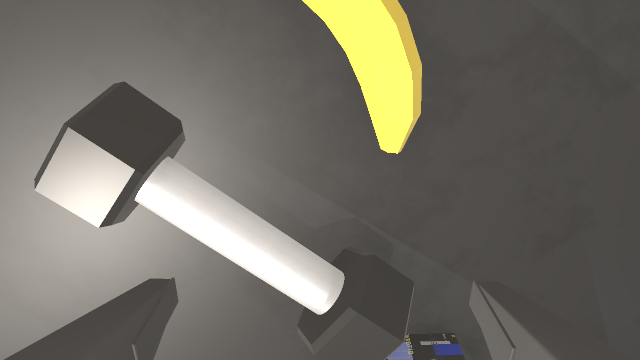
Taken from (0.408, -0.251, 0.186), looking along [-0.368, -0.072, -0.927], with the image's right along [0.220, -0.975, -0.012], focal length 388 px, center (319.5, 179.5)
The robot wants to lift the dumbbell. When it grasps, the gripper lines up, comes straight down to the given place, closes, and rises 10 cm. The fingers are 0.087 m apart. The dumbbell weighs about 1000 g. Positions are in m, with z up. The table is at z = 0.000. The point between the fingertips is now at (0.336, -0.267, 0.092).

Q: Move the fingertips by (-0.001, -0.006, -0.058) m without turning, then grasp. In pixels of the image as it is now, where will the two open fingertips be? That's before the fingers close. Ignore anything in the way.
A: (238, 210) and (437, 211)

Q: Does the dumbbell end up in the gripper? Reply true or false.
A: false

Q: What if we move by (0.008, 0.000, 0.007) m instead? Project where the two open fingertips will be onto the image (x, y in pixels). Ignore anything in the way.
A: (169, 283) and (490, 286)

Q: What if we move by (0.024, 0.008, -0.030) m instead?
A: (189, 174) and (442, 175)

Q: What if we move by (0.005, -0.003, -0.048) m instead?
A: (228, 207) and (441, 208)

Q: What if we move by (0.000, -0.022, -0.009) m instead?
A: (255, 285) and (527, 287)
